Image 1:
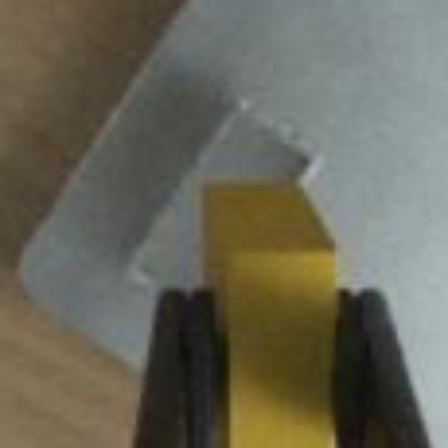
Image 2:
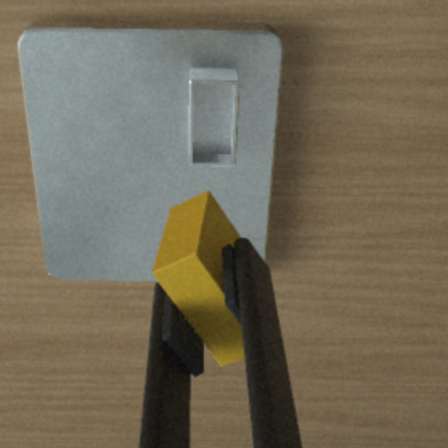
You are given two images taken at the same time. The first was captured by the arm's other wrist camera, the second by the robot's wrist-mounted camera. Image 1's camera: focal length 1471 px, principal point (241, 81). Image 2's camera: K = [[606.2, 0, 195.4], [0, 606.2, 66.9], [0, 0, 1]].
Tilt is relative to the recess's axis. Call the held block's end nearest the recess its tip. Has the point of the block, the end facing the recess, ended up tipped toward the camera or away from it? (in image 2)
Away from it

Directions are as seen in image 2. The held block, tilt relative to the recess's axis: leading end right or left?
Right

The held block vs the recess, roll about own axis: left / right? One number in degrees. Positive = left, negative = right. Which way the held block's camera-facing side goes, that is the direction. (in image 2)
33.3

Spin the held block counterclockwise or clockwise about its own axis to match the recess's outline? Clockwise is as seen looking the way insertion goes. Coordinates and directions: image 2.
Clockwise

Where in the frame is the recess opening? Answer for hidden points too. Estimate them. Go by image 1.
(223, 217)

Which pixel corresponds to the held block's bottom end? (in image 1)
(249, 295)

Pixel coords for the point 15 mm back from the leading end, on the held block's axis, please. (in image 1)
(269, 351)

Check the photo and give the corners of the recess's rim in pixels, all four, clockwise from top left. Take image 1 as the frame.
(240, 113), (311, 159), (206, 320), (134, 276)

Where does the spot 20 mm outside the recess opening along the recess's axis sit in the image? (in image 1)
(232, 243)

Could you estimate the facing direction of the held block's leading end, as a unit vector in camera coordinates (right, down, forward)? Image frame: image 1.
[-0.13, -0.22, 0.97]

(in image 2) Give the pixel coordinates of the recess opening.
(213, 125)

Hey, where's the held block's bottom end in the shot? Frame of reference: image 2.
(219, 241)

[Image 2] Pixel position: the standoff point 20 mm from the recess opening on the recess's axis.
(215, 163)

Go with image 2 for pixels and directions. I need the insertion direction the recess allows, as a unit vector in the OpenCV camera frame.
[0.00, -0.44, 0.90]

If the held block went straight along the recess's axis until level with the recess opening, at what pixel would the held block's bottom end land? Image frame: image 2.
(214, 124)

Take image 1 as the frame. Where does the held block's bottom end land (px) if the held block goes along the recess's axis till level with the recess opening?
(221, 217)

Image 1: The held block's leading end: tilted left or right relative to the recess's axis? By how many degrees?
Left, 3.1°

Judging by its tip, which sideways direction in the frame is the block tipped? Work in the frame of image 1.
Left
